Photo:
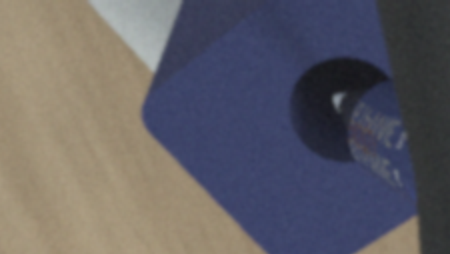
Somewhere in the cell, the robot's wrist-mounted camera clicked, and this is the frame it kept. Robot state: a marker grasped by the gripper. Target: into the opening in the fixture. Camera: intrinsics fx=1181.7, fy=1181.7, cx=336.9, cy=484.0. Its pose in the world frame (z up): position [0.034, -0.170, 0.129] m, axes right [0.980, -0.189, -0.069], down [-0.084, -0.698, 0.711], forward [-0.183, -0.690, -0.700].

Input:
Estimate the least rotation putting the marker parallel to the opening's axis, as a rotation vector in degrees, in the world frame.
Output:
[14, -24, 0]
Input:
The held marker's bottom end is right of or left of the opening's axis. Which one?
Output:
Left
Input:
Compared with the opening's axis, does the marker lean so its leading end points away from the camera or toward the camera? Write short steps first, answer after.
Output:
Leading end at (337, 99)
20 mm back along its center line: (375, 119)
If it were straight, that would be at (328, 160)
The difference has a component of 39.6 px toward the camera
At about 5.8 px/mm, that's 39.6 / 5.8 = 6.8 mm
Its back end leans asin(6.8 / 20) = 20° that way, so its leading end points away from the camera
Final answer: Away
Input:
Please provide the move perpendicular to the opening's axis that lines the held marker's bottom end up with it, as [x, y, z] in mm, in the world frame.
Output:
[0.6, -3.4, 0.0]
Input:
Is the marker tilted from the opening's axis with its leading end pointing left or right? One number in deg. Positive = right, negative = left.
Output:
-18
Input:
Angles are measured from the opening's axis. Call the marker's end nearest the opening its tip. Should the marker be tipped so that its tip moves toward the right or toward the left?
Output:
Its tip should move toward the right.
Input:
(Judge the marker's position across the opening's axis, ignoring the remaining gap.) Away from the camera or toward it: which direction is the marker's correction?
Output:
Away from the camera.
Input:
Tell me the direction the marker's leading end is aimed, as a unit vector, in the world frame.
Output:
[-0.40, -0.23, -0.89]
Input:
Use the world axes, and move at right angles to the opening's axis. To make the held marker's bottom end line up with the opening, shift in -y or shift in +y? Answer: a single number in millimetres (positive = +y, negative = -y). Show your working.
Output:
Move right ≈ 1.6 mm, along [0.95, -0.31, 0.00]
Move away from the camera ≈ 3.0 mm, along [-0.31, -0.95, 0.00]
y: 1.6 × -0.31 + 3.0 × -0.95 = -3.3 mm
Final answer: -3.3
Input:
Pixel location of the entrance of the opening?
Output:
(345, 111)
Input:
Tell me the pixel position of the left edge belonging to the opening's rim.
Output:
(289, 103)
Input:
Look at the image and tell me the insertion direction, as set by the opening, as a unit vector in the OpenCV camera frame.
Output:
[0.07, -0.71, 0.70]
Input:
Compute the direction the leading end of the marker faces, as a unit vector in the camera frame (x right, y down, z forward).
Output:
[-0.29, -0.44, 0.85]
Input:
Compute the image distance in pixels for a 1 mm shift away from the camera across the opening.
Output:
5.4
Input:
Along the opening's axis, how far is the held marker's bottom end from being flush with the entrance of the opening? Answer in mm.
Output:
1.7 mm
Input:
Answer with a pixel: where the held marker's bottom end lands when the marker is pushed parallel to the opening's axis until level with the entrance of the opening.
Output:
(338, 94)
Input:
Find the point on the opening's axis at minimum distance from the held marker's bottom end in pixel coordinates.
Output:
(345, 116)
